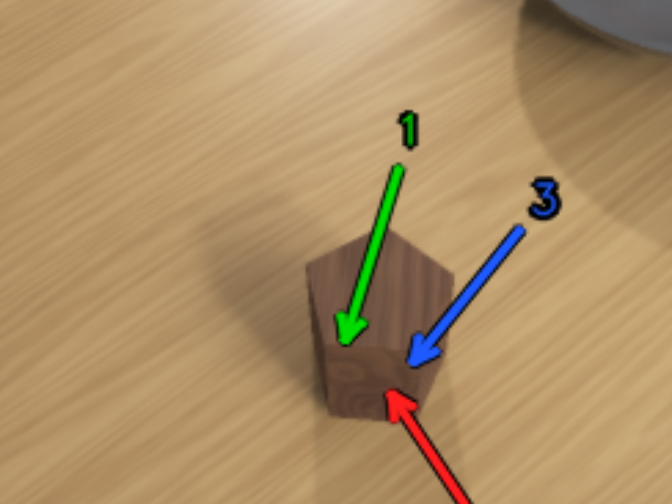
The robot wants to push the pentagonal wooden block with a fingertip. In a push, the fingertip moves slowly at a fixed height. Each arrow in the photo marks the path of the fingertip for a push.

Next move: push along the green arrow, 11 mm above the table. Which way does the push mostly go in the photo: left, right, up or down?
down

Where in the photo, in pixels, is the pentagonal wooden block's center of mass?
[377, 330]

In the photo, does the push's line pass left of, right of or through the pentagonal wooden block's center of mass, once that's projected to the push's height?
Left of it

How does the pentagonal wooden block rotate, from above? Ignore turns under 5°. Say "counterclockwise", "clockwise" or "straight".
counterclockwise
